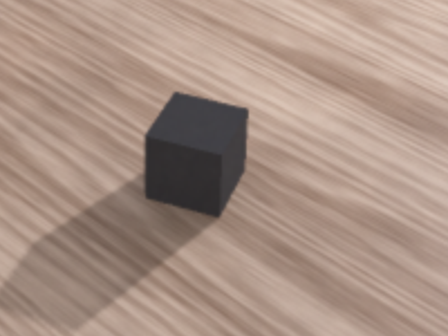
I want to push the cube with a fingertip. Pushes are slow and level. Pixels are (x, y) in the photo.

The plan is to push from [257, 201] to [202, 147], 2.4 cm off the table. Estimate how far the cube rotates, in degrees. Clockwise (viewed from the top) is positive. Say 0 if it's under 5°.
12
